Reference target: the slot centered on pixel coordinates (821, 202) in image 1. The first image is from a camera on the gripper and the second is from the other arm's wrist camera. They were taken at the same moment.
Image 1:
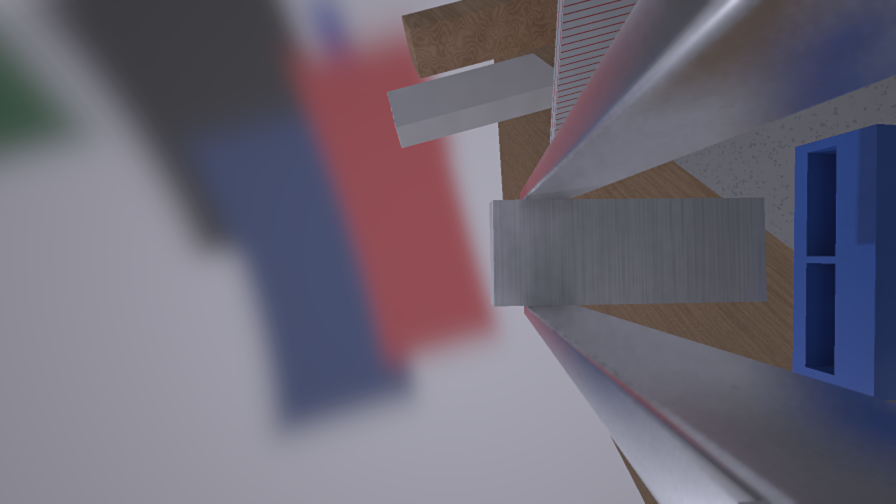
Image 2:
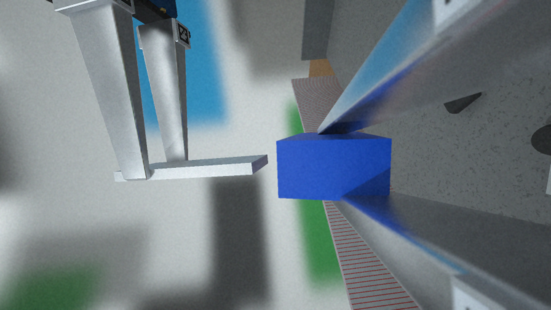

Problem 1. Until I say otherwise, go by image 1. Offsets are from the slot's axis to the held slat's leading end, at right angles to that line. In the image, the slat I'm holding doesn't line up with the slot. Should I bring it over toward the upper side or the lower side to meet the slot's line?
upper
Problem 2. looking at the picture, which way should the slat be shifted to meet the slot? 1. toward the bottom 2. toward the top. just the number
2
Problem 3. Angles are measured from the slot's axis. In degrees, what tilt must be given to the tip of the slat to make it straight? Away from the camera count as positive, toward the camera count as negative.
+3°
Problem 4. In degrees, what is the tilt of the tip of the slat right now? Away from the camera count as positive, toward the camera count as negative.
-3°
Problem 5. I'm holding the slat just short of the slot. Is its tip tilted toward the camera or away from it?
Toward the camera.
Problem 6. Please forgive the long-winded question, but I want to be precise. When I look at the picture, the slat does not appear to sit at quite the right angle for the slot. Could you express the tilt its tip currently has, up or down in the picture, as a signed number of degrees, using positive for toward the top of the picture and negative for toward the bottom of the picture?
+2°
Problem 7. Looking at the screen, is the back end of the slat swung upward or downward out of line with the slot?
downward
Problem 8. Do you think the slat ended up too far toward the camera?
No
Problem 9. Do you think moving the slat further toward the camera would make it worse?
No
